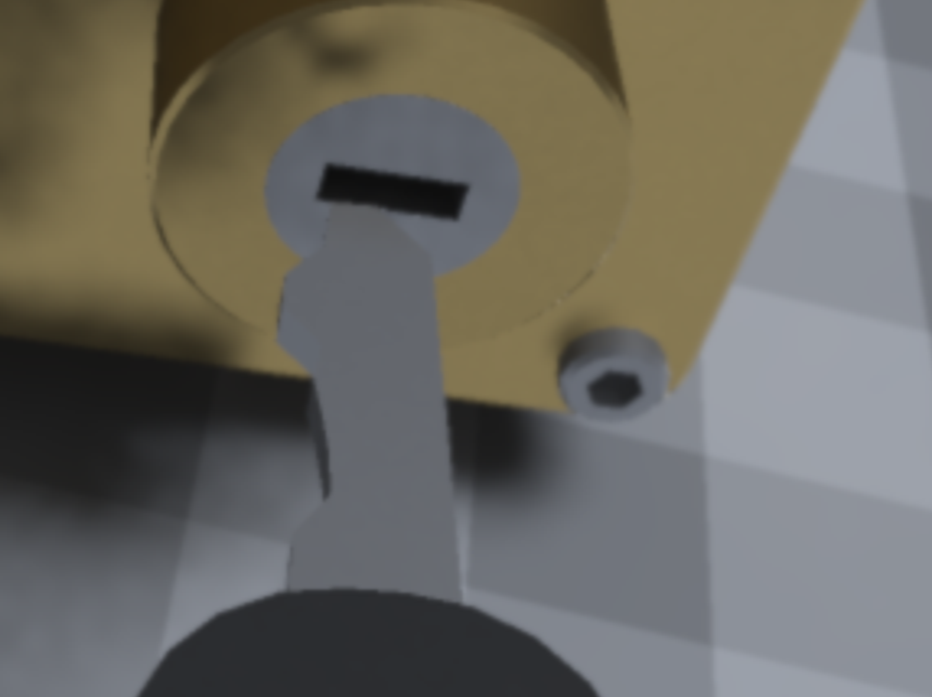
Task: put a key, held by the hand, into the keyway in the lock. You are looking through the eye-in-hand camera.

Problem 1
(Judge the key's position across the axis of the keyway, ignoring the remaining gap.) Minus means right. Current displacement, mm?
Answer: 2.2 mm
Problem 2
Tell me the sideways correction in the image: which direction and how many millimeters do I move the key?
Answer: Right, 2.2 mm
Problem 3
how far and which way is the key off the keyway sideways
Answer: 2.2 mm left
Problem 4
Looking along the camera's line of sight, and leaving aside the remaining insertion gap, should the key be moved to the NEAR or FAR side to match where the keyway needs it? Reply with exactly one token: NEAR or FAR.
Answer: FAR
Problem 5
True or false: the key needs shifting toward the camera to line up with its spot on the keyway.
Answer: False
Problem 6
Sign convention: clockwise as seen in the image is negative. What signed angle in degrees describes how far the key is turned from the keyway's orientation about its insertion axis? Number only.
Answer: 4
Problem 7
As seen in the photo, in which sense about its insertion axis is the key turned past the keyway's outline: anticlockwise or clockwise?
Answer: anticlockwise
